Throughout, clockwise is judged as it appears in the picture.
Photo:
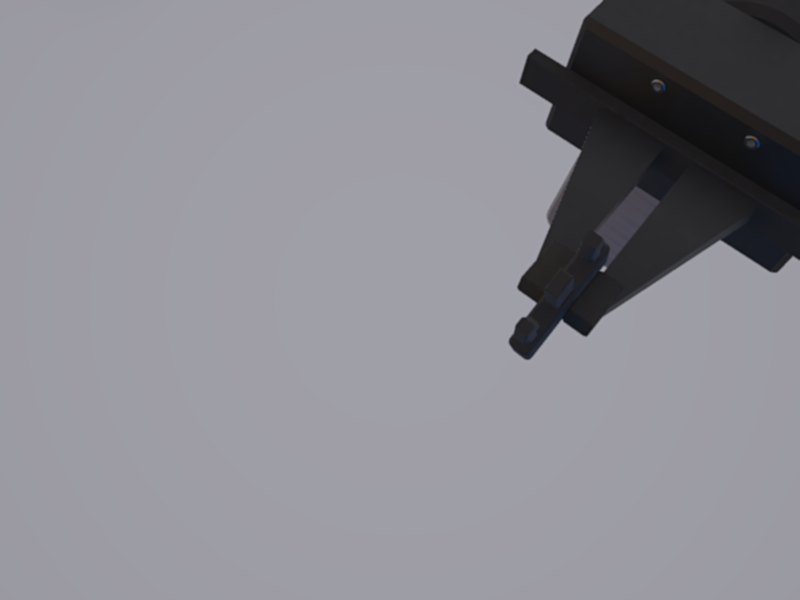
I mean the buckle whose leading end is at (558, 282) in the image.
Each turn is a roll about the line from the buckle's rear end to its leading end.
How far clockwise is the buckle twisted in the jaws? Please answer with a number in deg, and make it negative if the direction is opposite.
+1
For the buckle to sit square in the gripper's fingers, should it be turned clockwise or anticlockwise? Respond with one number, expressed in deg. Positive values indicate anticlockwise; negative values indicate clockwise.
+1
